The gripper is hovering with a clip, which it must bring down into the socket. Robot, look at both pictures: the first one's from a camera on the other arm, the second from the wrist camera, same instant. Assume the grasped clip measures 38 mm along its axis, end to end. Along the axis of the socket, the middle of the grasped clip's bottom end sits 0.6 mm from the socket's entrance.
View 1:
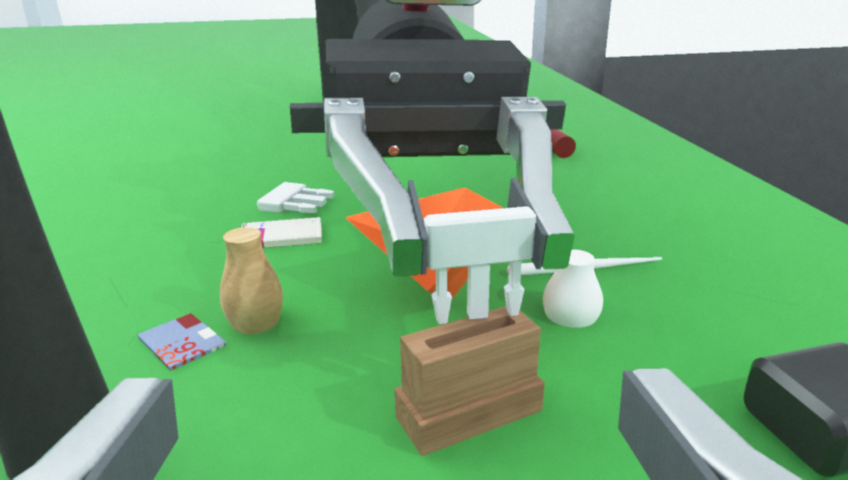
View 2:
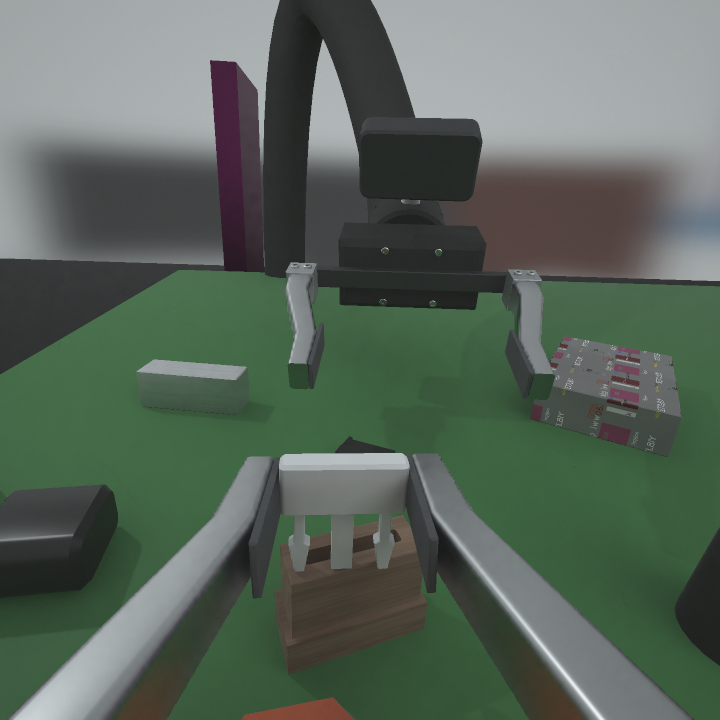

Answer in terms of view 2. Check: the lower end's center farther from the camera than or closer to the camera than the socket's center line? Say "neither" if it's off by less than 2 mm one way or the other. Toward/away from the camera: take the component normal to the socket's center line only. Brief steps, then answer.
View 2: lower end at (340, 564), socket at (352, 546)
View 1: lower end at (477, 316), socket at (471, 331)
Let g be the gap along the axis, d the offset away from view 2's camera, and s the offset to the right in view 2
s ≈ -3.5 mm
In view 2 it looks -5.3 mm out along the axis: 0.71 g + 0.7 d + 0.01 s = -5.3
In view 1 it looks 5.3 mm out along the axis: 0.83 g - 0.55 d - 0.1 s = 5.3
Solving: g = 0.6 mm, d = -8.1 mm
Answer: Closer
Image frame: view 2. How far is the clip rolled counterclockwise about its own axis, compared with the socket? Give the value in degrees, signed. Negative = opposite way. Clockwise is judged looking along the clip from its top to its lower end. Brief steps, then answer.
Across its lower end, its midline runs from (294, 565) to (386, 562)
Matched to the socket, that would run from (295, 576) to (383, 553)
So it's rolled about 16° clockwise
Answer: -16
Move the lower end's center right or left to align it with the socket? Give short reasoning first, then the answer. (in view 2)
Lower end at (340, 564), socket at (352, 546)
Gap along the axis ≈ 0.6 mm
Pushed straight in, it lands at (340, 565)
Its miss has a component of 11.2 px left
Scale that way ≈ 3.19 px/mm
Offset = 11.2 / 3.19 = 3.5 mm
Answer: Right
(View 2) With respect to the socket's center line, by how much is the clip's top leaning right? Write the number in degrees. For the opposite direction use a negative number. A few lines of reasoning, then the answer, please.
Lower end at (340, 564)
30 mm back along its center line: (343, 482)
If it were straight, that would be at (343, 482)
The difference has a component of 0.0 px right
At about 3.58 px/mm, that's 0.0 / 3.58 = 0.0 mm
Its top leans asin(0.0 / 30) = 0° that way
Answer: 0
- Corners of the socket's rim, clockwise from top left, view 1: (423, 340), (508, 315), (517, 323), (430, 349)
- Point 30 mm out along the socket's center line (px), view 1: (472, 250)
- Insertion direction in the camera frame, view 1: [0.01, 0.90, 0.43]
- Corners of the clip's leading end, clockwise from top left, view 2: (294, 560), (385, 557), (387, 568), (293, 571)
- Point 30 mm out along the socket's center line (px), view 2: (356, 468)
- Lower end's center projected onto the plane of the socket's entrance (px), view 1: (477, 317)
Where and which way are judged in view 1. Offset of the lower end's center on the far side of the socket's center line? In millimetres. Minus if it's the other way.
8.6
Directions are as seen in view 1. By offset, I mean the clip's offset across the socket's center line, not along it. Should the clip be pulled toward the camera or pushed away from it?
pulled
